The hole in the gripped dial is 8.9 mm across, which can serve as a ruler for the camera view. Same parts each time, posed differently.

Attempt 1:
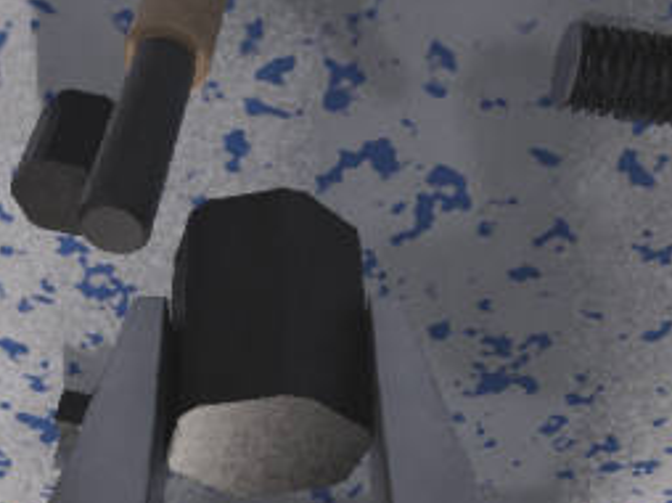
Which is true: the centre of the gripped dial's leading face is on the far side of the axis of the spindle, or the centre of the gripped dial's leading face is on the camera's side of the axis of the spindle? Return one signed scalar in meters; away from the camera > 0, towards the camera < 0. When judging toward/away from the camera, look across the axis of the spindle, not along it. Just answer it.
-0.010
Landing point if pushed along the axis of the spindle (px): (274, 201)
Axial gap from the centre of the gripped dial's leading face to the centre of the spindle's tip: 0.008 m

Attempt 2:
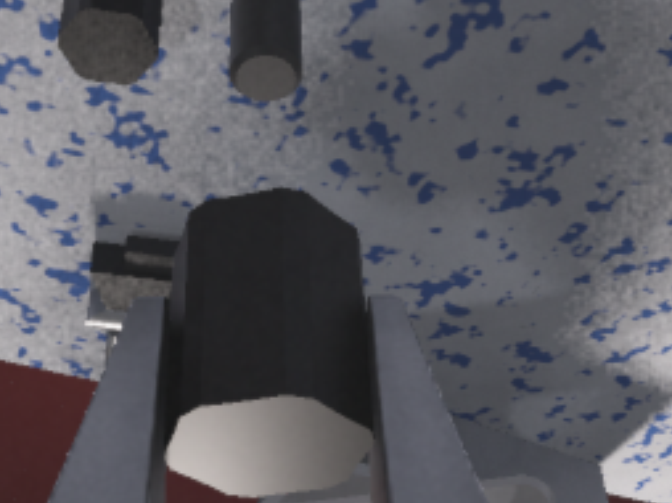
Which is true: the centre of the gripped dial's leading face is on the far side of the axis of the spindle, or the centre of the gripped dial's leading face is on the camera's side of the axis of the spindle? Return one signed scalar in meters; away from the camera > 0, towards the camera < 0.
0.000
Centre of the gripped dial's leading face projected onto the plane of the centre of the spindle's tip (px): (265, 78)
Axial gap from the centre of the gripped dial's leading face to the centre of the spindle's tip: 0.025 m
